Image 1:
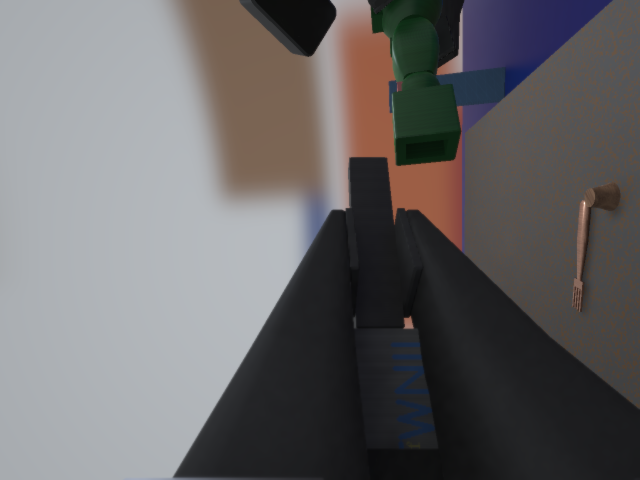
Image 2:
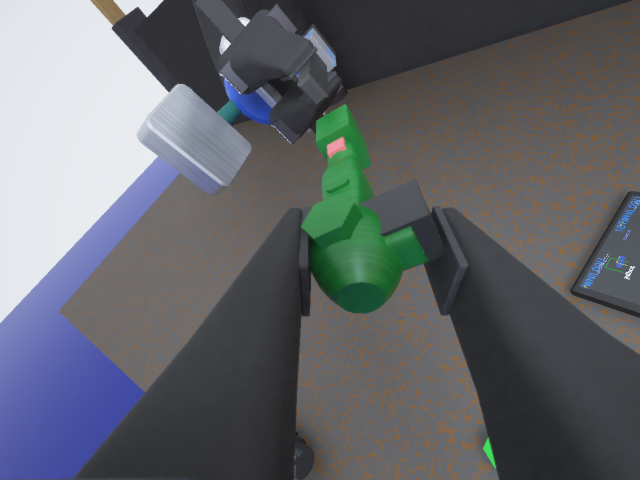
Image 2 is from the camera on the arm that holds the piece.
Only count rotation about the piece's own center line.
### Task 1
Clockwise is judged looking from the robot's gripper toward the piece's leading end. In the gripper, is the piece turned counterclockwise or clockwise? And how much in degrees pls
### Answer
30° counterclockwise
